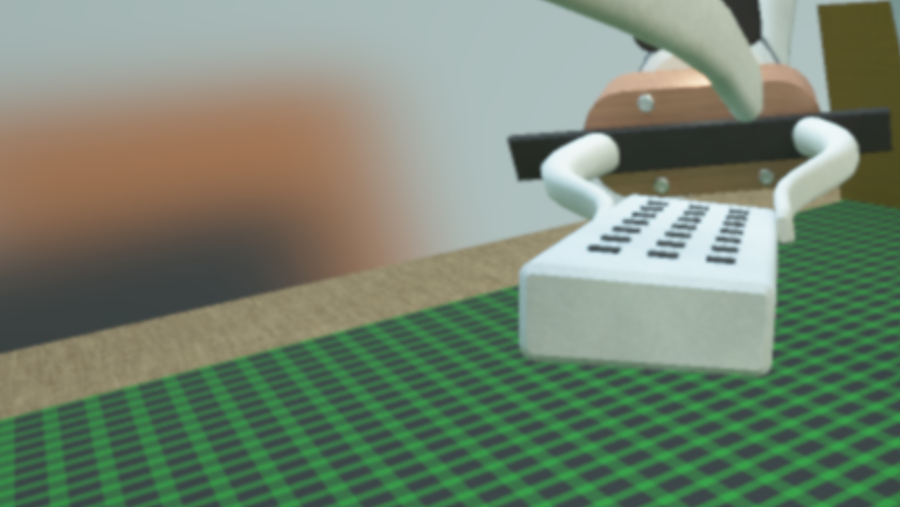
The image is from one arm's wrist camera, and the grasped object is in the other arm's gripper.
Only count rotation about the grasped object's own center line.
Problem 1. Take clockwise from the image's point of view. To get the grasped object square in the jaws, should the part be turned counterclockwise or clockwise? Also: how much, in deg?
11 degrees counterclockwise

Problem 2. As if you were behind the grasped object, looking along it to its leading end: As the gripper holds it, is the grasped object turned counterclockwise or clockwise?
counterclockwise
